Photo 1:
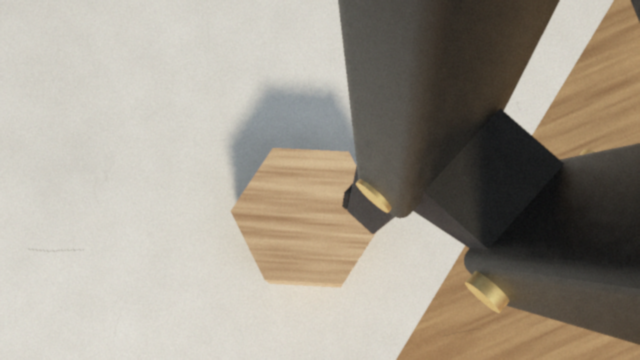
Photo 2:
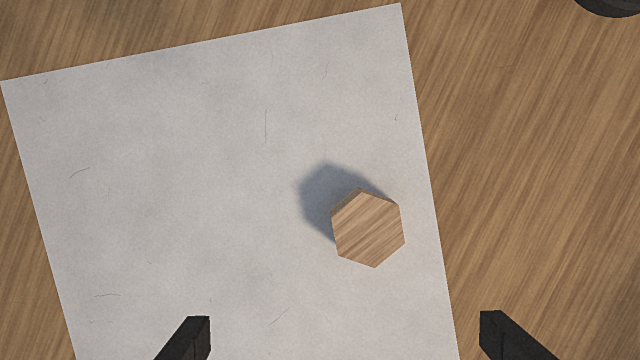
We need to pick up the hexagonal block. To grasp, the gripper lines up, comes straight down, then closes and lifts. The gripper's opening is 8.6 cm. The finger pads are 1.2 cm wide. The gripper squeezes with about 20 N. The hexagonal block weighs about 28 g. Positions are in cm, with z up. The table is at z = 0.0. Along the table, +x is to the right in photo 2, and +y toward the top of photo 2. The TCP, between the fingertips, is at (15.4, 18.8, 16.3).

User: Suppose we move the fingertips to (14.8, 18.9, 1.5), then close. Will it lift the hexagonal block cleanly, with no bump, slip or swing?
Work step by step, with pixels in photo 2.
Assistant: Open fingertips: (255, 226) and (382, 224)
Their height above the table: 1.5 cm
Way in: a finger hits the hexagonal block at (385, 237).
Answer: No.

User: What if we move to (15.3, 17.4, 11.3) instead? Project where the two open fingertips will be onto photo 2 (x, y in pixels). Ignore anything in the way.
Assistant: (236, 310) and (430, 306)

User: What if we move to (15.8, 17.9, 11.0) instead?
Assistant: (247, 295) and (438, 291)

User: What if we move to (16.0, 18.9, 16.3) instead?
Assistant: (228, 328) and (496, 323)

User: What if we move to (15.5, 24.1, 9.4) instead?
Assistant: (244, 155) and (426, 153)
